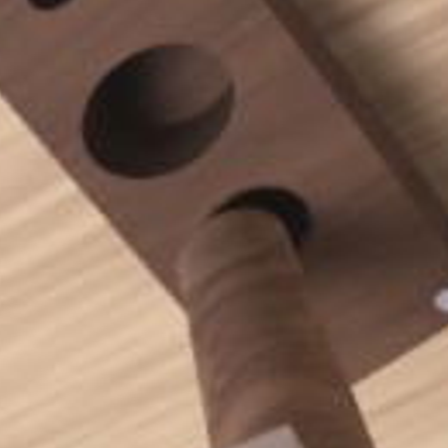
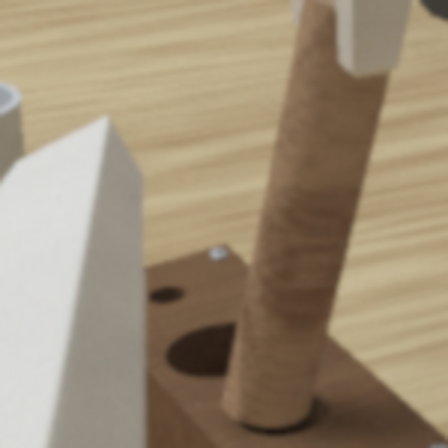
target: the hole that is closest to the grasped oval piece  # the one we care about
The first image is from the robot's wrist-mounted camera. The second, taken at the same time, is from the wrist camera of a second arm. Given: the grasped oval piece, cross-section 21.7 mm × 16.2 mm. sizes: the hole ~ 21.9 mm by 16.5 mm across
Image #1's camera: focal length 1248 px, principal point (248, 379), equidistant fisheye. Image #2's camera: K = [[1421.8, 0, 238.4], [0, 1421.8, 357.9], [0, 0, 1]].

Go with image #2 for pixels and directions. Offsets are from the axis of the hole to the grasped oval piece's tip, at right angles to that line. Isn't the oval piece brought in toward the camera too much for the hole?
Yes
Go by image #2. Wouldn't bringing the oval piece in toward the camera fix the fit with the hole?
No
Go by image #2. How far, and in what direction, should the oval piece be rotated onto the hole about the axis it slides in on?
9 degrees counterclockwise
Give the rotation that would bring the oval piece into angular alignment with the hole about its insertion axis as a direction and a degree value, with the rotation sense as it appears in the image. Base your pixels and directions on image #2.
anticlockwise 9 deg
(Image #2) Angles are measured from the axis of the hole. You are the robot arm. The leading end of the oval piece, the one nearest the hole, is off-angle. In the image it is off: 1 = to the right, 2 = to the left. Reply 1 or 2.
2
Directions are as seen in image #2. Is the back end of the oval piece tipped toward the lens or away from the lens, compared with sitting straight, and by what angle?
Away from the lens, 2°
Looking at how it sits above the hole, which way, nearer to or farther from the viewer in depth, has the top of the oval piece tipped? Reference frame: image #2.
Away from the viewer
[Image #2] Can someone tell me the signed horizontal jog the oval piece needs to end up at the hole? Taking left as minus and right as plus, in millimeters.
+4 mm
